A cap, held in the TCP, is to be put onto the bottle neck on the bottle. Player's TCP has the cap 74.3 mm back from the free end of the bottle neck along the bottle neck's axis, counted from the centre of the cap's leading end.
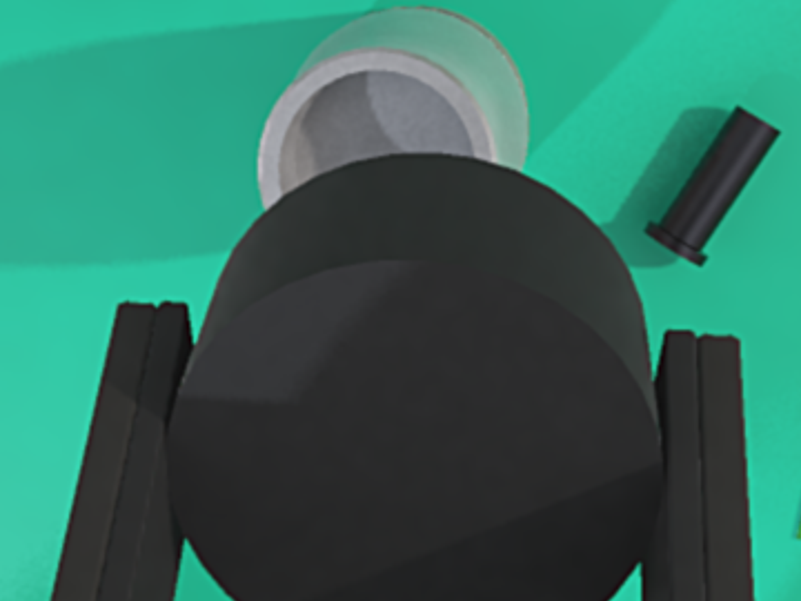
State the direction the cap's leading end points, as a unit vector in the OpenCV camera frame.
[0.13, -0.54, 0.83]
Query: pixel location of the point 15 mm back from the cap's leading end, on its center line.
(412, 461)
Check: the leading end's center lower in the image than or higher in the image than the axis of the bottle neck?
lower
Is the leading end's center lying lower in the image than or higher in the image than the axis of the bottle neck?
lower
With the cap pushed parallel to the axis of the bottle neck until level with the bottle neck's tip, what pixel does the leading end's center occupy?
(456, 227)
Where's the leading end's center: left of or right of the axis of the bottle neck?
right
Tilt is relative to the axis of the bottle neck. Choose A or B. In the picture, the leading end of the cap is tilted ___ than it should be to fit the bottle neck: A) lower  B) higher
B
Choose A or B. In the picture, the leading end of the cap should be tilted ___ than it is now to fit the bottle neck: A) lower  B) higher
A
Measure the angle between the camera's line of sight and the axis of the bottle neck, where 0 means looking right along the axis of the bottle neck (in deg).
7 degrees
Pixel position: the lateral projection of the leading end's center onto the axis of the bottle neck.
(298, 268)
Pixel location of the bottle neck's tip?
(375, 170)
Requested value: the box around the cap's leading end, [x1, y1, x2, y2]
[208, 150, 647, 533]
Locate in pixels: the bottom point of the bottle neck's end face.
(374, 284)
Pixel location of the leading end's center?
(424, 355)
